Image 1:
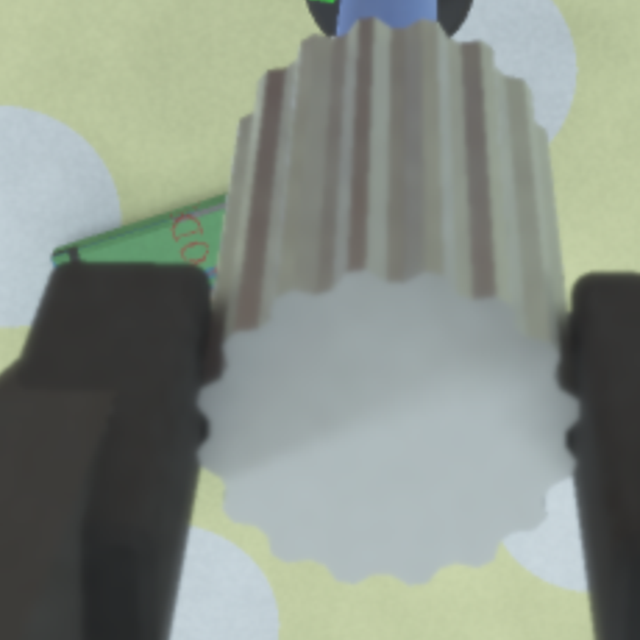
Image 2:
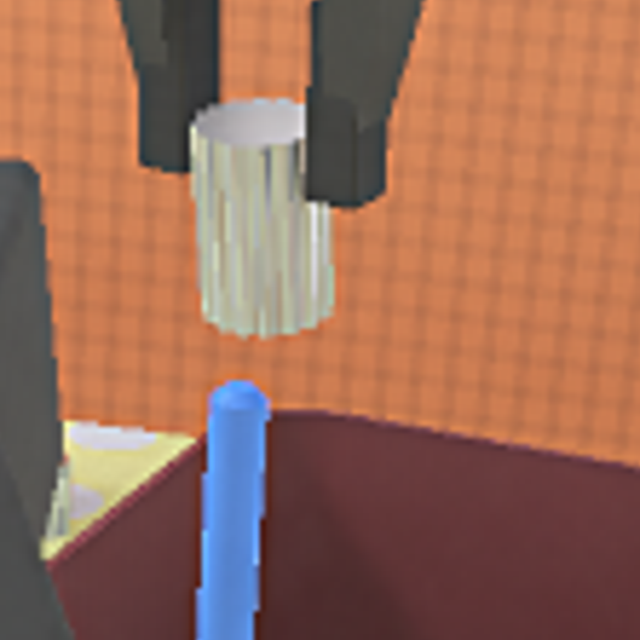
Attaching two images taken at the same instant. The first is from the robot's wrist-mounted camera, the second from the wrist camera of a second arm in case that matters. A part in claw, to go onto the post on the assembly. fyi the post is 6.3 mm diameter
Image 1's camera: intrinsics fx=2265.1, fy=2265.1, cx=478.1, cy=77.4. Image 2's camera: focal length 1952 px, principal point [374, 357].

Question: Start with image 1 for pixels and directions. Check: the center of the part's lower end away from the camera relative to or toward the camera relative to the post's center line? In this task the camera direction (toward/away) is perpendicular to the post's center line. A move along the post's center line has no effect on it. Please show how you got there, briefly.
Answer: Image 1: leading end at [392, 158], post at [381, 184]
Image 2: leading end at [267, 307], post at [239, 386]
Let g be the gap along the axis, d the offset away from image 1's camera, and s the offset to the right in image 1
s ≈ 0.5 mm
In image 1 it looks -1.2 mm out along the axis: 0.32 g + 0.95 d - 0.01 s = -1.2
In image 2 it looks 8.8 mm out along the axis: 0.94 g - 0.28 d - 0.18 s = 8.8
Solving: g = 8.3 mm, d = -4.0 mm
So: Toward

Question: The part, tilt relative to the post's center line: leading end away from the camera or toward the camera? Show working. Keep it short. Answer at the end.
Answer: If it were straight, the part would be seen about 18° from end-on
It's seen about 29° from end-on
Its tail end leans 29 - 18 = 11° away from the camera, so its leading end points toward the camera
So: Toward

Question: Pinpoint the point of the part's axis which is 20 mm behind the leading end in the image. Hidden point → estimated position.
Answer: [388, 410]

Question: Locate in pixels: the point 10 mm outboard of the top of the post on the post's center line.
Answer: [378, 254]

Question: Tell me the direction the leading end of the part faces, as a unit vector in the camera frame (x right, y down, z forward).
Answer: [-0.03, -0.45, 0.89]

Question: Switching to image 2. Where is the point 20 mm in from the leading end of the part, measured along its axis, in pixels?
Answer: [260, 135]

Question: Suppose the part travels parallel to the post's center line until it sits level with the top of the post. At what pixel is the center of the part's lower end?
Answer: [263, 378]

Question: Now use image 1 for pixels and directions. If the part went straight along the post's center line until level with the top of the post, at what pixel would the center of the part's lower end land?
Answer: [393, 107]

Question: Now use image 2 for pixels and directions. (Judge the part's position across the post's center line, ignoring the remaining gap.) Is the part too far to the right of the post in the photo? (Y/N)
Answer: Y

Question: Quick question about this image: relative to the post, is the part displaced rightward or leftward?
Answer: It's displaced rightward.
